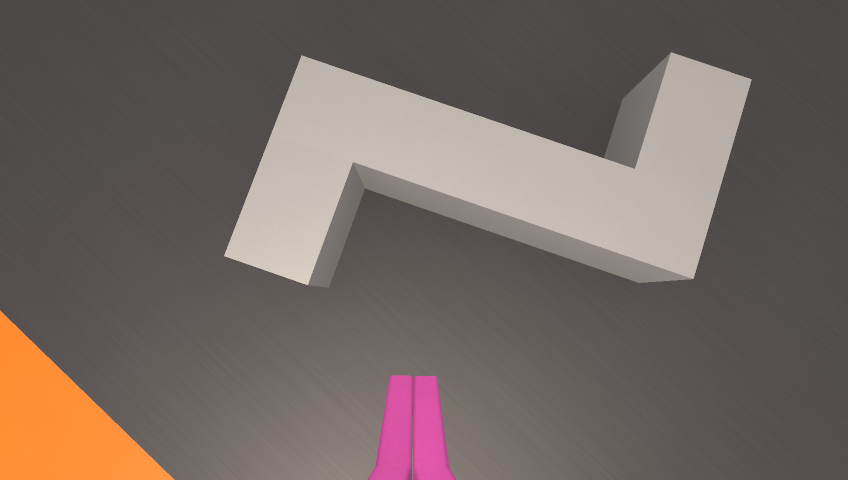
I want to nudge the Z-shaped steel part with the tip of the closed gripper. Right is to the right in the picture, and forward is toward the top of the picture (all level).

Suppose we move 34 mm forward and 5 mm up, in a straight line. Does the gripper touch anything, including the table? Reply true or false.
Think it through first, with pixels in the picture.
Path of the gripper's tip: (413, 394) to (412, 254)
Height above the table: 14 mm to 18 mm
Nothing is in the way.
Answer: false

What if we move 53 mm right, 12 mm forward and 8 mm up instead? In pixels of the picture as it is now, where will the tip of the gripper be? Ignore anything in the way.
(643, 347)

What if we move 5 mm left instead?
(391, 394)

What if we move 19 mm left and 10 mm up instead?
(326, 402)
